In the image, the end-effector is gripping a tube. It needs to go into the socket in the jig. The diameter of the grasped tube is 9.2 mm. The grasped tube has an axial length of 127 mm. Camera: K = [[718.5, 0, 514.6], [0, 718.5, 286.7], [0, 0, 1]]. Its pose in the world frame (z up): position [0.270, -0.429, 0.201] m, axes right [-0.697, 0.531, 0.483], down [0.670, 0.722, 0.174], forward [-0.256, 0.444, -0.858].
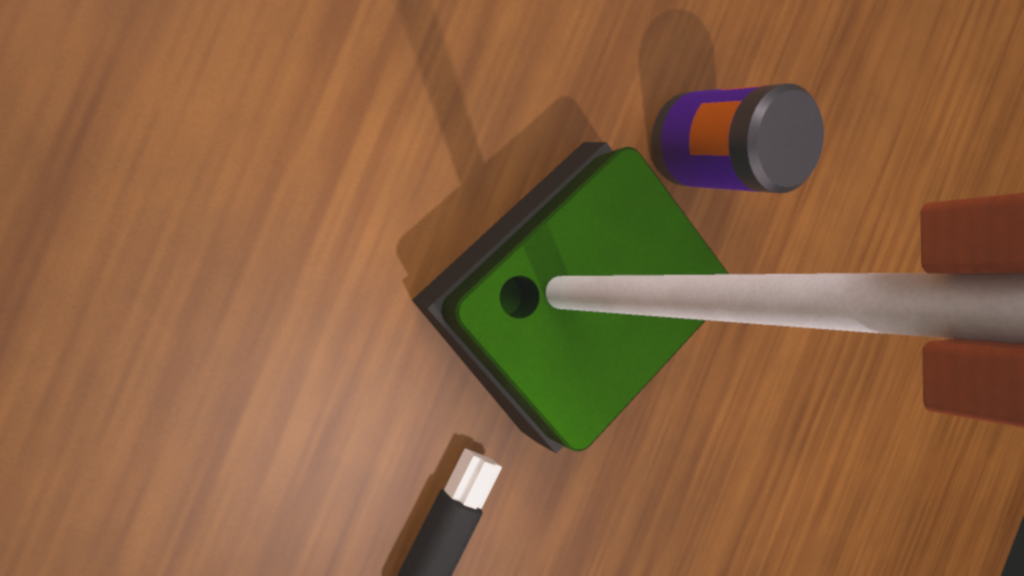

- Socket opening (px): (519, 297)
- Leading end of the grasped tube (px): (560, 292)
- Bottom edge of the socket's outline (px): (518, 318)
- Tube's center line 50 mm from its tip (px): (668, 296)
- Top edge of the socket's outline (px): (521, 275)
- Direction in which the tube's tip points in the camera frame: [-0.42, -0.01, 0.91]
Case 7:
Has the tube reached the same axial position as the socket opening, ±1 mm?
Yes
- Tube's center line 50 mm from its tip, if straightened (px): (655, 296)
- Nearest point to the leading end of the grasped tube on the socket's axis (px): (520, 297)
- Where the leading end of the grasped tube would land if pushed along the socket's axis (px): (559, 292)
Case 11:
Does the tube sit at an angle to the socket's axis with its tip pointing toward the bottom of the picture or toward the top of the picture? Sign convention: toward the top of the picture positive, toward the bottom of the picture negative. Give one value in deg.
0
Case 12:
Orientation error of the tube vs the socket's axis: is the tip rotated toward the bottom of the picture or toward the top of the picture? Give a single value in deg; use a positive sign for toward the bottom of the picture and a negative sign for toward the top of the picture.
0
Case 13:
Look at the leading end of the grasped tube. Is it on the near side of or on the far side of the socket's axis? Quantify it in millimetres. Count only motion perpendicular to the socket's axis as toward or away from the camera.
Far side, 12.0 mm
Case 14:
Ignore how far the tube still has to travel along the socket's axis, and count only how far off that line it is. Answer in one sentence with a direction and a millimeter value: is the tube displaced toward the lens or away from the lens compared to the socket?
It is displaced 12.0 mm away from the lens.
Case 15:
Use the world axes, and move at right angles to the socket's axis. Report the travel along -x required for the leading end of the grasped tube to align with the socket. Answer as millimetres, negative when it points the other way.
-9.8
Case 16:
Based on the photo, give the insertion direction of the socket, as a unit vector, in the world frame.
[0.00, 0.22, -0.98]
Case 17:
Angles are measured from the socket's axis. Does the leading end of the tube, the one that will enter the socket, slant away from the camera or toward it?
toward
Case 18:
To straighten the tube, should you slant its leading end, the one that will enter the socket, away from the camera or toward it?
away
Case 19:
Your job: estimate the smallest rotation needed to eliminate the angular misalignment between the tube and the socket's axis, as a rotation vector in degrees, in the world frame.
[3, 3, 1]
